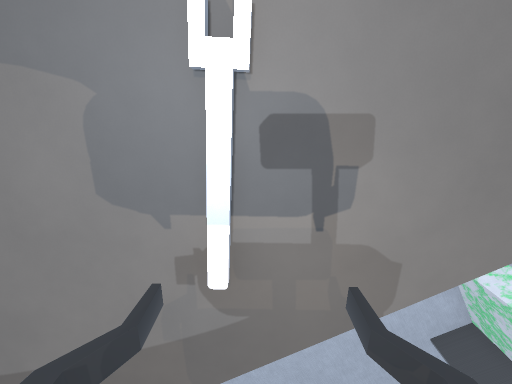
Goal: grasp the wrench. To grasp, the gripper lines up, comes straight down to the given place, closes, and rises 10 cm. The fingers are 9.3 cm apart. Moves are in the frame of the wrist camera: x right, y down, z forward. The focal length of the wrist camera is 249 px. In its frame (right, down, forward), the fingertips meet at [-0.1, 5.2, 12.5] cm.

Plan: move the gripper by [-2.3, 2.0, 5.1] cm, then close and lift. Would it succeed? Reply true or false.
false

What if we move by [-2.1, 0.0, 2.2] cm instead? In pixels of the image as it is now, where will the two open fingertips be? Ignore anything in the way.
[140, 279] and [297, 281]

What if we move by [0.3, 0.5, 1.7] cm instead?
[179, 291] and [342, 294]

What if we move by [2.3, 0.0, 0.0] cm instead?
[207, 294] and [392, 297]

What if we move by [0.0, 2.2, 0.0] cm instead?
[162, 337] and [347, 340]

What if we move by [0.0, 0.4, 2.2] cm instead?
[176, 285] and [333, 288]

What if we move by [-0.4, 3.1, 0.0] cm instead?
[153, 355] and [338, 358]

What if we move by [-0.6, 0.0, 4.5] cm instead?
[178, 267] and [314, 269]

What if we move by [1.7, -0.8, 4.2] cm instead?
[211, 257] and [349, 259]
